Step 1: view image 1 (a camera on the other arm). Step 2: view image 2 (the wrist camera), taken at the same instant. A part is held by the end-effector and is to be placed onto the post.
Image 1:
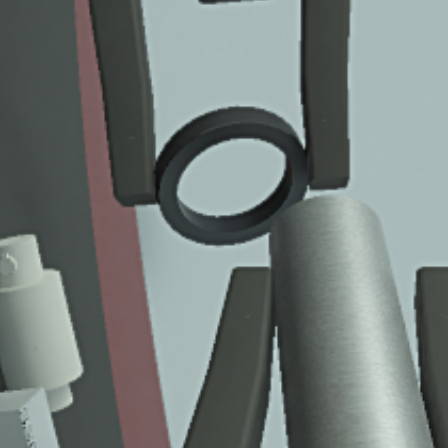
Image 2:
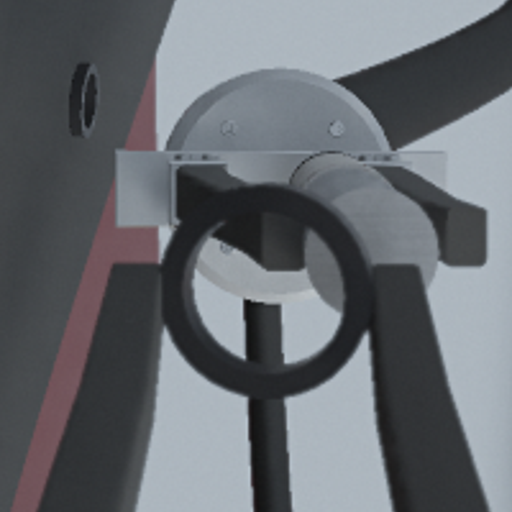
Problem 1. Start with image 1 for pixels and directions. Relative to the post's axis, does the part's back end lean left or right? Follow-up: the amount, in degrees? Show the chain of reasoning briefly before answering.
Leading end at (235, 187)
10 mm back along its center line: (225, 159)
If it were straight, that would be at (234, 158)
The difference has a component of 9.4 px left
At about 4.48 px/mm, that's 9.4 / 4.48 = 2.1 mm
Its back end leans asin(2.1 / 10) = 12° that way, so its leading end points right
So: Left, 12°

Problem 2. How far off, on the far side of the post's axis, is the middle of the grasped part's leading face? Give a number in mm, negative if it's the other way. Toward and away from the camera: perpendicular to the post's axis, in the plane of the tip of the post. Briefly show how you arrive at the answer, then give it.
Leading end at (235, 187), post at (325, 238)
Gap along the axis ≈ 14.5 mm
Pushed straight on, it lands at (237, 234)
Its miss has a component of 13.2 px to the near side
Scale that way ≈ 3.6 px/mm
Offset = 13.2 / 3.6 = 3.7 mm
So: -3.7

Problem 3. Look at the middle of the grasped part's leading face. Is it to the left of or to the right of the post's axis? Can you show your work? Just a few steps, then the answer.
Leading end at (235, 187), post at (325, 238)
Gap along the axis ≈ 14.5 mm
Pushed straight on, it lands at (237, 234)
Its miss has a component of 87.1 px left
Scale that way ≈ 4.95 px/mm
Offset = 87.1 / 4.95 = 17.6 mm
So: Left

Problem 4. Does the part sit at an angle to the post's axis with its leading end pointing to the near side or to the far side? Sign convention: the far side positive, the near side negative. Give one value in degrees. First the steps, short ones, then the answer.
Leading end at (235, 187)
10 mm back along its center line: (225, 159)
If it were straight, that would be at (234, 158)
The difference has a component of 0.3 px to the near side
At about 3.56 px/mm, that's 0.3 / 3.56 = 0.1 mm
Its back end leans asin(0.1 / 10) = 1° that way, so its leading end points to the far side
So: 1

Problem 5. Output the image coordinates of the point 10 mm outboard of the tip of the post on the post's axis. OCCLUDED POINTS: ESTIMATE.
(320, 206)

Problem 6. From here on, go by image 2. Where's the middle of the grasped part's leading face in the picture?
(270, 287)

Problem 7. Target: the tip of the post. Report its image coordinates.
(372, 254)

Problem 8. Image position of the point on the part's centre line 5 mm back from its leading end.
(263, 293)

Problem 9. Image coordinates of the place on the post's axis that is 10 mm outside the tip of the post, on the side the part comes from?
(378, 263)

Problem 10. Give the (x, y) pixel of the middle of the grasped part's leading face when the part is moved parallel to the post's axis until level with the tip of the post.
(270, 273)

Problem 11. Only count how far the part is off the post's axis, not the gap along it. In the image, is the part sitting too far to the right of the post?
No

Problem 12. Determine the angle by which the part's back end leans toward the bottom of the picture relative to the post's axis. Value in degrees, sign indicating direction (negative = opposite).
0
